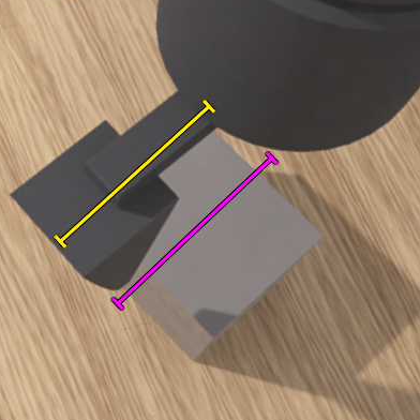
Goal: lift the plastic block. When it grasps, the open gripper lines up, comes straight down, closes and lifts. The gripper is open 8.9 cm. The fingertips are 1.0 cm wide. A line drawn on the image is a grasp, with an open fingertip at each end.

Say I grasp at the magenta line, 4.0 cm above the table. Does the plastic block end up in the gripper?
Yes.
